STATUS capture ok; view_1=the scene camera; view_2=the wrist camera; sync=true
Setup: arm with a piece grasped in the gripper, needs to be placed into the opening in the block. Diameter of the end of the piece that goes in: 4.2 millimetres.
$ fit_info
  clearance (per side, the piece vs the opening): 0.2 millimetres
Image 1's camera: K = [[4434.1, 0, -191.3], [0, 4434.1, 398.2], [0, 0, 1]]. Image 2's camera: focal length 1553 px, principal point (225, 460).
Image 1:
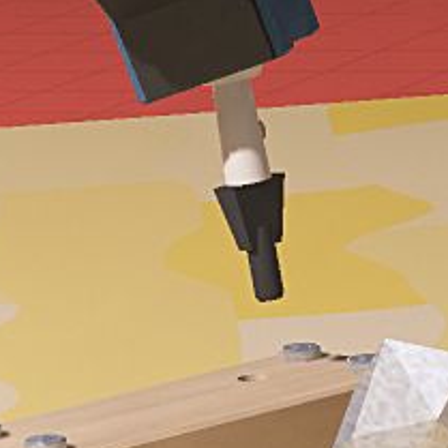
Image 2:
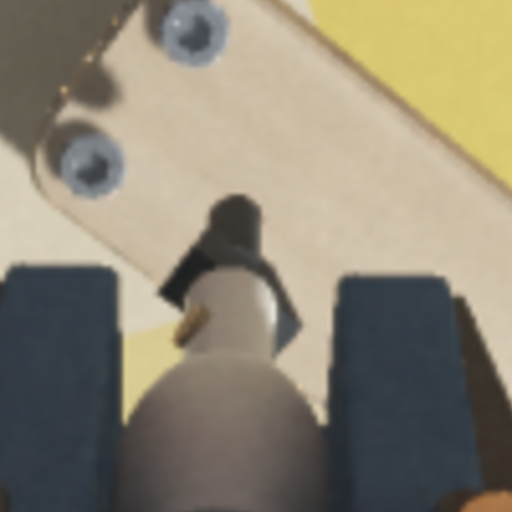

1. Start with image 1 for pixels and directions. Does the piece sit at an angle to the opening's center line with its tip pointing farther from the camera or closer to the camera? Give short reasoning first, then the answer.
If it were straight, the piece would be seen about 79° from end-on
It's seen about 81° from end-on
Its rear end leans 81 - 79 = 2° farther from the camera, so its tip points closer to the camera
=> Closer
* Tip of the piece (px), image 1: (270, 299)
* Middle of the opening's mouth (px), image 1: (252, 377)
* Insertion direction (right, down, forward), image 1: [0.08, 0.97, 0.21]
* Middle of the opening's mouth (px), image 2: (236, 219)
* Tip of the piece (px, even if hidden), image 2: (233, 217)
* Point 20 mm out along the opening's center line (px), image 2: (235, 289)
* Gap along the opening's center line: 11.4 mm
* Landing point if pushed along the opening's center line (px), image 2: (234, 183)
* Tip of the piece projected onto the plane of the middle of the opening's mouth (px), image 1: (275, 377)
